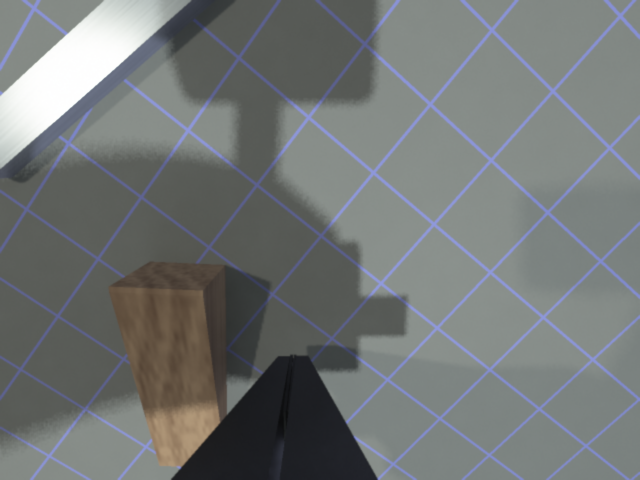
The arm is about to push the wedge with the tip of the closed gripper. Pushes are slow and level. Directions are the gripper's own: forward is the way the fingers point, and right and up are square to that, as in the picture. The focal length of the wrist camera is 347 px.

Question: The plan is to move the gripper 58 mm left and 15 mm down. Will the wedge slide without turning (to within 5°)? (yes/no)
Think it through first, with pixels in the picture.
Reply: The push goes from [293, 366] to [155, 399].
In the picture, it goes mostly left.
The center of mass is at [181, 354]. Projected to the push's height, it's at [177, 361].
The push's line passes below the center of mass.
Pushing left, below the center of mass, turns it clockwise.
Answer: no

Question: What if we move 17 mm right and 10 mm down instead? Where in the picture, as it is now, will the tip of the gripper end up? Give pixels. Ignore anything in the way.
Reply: [335, 387]

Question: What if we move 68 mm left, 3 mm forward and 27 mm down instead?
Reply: [137, 421]
